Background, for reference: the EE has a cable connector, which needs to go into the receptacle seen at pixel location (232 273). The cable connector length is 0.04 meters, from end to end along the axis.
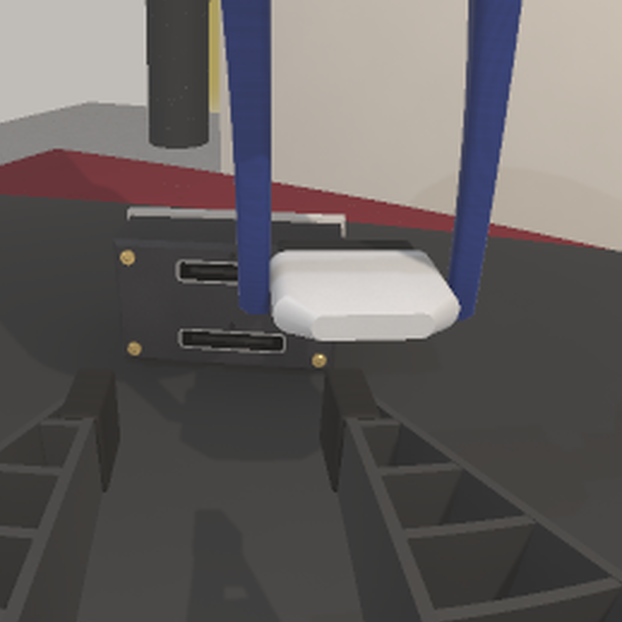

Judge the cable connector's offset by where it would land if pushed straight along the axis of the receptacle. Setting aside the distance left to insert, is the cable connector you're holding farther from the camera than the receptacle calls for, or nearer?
Nearer
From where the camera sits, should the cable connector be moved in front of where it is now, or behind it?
behind
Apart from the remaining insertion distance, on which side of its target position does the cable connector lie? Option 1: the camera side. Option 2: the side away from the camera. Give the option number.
1
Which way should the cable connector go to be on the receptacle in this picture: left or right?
left
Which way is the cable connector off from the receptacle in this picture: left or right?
right
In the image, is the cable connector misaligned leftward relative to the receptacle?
No
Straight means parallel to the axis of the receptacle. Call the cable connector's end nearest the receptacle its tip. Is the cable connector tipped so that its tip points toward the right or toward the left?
Its tip points toward the left.
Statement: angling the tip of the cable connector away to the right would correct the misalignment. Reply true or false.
true
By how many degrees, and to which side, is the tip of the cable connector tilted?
6° to the left
